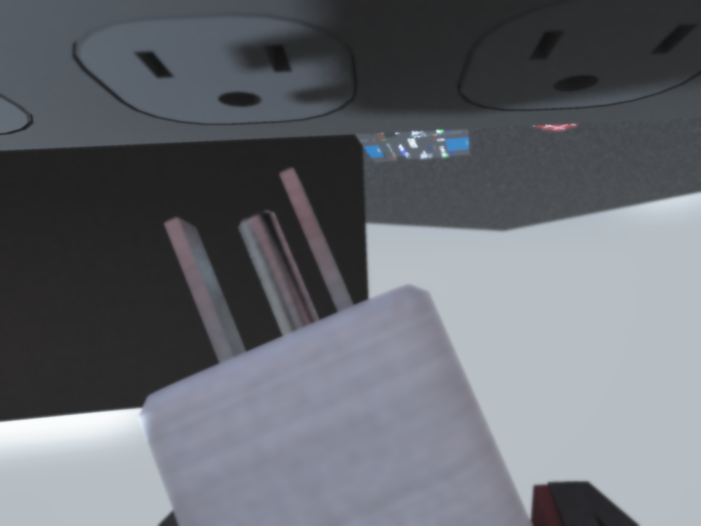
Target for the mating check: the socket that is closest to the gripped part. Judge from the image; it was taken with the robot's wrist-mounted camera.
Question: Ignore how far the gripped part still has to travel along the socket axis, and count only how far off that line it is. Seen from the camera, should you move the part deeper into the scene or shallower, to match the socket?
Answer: Shallower
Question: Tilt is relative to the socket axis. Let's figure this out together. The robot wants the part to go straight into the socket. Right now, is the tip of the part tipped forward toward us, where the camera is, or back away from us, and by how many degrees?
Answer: Back away from us, 6 degrees.
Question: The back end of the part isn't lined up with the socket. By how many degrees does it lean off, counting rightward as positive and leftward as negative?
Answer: +20°
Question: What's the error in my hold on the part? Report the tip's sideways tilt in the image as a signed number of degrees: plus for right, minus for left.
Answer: -20°
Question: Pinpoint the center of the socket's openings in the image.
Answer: (228, 81)
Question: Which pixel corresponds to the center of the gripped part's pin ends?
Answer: (244, 207)
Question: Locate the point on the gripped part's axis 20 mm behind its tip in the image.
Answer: (312, 370)
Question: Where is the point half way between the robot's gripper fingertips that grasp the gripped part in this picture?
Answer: (387, 507)
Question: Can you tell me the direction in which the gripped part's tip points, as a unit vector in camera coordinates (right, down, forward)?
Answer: [-0.39, -0.91, 0.11]
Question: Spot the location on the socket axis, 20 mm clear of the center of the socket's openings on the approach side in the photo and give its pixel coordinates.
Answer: (231, 261)
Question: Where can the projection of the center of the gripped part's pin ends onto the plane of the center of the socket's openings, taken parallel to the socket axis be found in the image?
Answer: (242, 93)
